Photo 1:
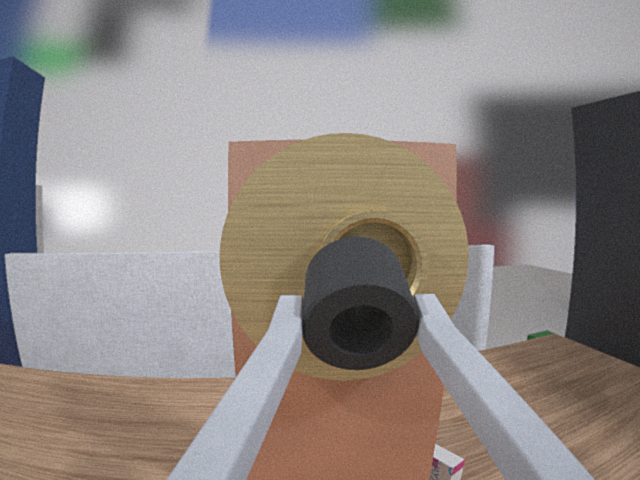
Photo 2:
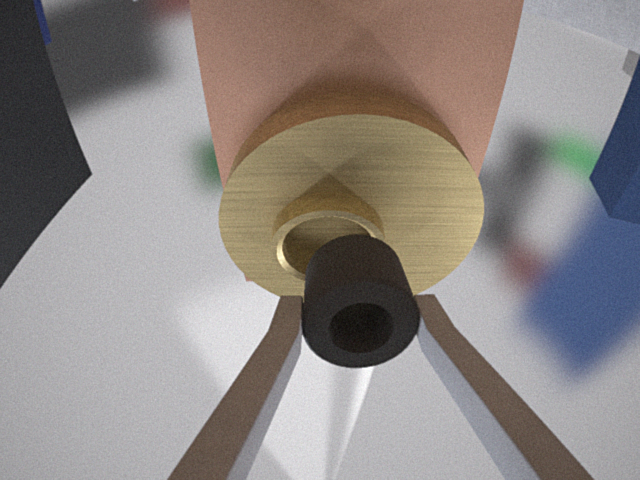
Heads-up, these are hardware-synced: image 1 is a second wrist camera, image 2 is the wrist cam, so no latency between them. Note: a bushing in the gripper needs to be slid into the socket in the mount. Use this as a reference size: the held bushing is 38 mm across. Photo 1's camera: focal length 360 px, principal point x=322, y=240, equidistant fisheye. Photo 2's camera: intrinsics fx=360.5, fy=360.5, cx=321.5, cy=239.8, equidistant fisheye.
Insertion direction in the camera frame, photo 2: [0.00, -0.73, 0.69]
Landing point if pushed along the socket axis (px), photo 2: x=352, y=249
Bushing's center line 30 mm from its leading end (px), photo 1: x=361, y=331
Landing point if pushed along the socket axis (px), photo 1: x=351, y=274
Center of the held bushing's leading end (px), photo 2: x=354, y=278
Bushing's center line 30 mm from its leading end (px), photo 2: x=361, y=328

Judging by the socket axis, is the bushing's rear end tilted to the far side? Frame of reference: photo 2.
No

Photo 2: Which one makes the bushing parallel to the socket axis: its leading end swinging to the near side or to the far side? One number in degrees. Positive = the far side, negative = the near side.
-21
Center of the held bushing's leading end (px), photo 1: x=354, y=281
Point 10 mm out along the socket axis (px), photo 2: x=328, y=273

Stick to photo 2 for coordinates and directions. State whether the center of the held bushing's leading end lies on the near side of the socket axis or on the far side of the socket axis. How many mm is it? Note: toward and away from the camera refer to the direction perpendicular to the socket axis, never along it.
Near side, 1.9 mm
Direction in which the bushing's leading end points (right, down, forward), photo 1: [0.00, -0.43, 0.90]

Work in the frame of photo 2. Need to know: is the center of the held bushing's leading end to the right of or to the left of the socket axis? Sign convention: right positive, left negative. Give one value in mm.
+10.0
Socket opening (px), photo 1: x=374, y=268
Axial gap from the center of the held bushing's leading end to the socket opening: 15.0 mm
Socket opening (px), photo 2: x=328, y=254

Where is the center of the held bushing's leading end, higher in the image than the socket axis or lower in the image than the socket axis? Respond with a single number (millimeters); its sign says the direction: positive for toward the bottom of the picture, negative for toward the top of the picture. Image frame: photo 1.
+2.6
